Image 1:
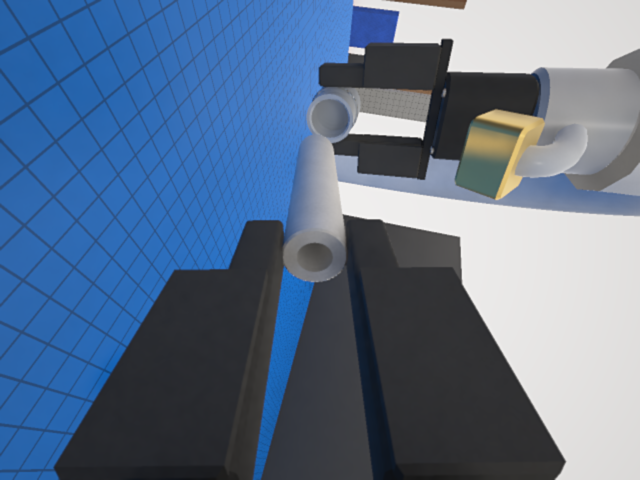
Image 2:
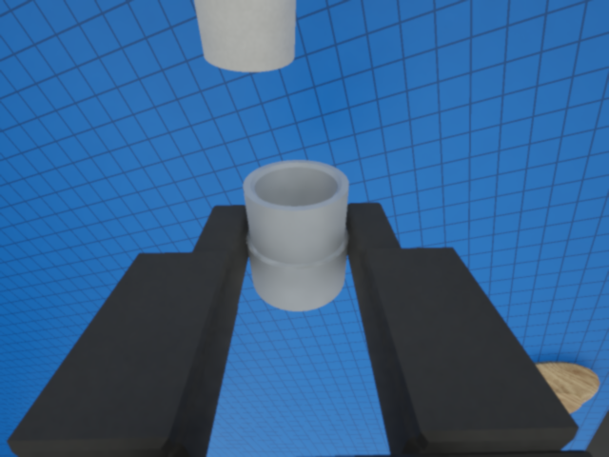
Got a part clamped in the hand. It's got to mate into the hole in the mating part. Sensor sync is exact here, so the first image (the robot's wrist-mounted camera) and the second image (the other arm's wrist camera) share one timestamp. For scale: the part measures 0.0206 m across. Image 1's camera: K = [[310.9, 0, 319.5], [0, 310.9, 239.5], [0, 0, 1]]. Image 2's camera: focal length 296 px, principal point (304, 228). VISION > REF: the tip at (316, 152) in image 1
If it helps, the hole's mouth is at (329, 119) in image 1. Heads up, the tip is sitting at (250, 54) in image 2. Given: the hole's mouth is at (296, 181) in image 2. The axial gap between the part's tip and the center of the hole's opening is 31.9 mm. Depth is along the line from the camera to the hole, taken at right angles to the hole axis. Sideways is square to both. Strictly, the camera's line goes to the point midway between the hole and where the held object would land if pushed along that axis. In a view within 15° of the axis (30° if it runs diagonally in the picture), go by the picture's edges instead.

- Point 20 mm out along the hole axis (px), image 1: (323, 129)
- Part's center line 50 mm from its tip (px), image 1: (315, 187)
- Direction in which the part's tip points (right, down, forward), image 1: [-0.01, -0.55, 0.84]
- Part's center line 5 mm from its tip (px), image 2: (248, 29)
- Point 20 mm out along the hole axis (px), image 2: (293, 110)
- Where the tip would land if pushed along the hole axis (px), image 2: (262, 178)
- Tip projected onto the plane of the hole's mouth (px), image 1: (325, 134)

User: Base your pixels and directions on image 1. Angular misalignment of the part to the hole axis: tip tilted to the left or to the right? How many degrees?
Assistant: Left, 8.2°

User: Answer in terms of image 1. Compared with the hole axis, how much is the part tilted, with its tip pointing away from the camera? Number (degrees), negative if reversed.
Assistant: 8.7

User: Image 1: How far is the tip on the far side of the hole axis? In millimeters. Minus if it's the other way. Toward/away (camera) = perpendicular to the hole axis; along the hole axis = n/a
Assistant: 9.9
